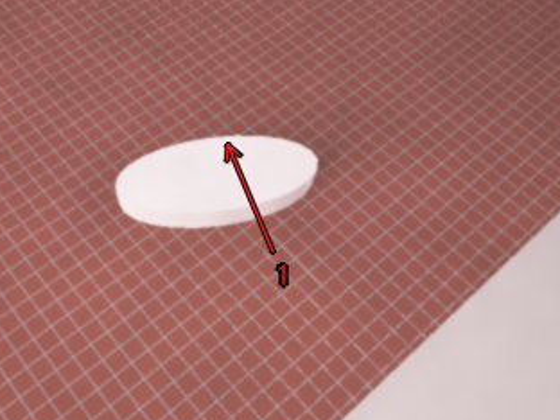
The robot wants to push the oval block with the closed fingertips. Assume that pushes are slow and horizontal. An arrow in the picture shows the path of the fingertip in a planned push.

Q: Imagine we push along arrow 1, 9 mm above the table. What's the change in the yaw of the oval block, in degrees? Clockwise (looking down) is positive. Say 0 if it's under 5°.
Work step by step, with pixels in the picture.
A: The push goes from (273, 252) to (227, 144).
In the picture, it goes mostly up.
The center of mass is at (217, 181).
The push's line passes right of the center of mass.
Pushing up, right of the center of mass, turns it counterclockwise.
Answer: -47
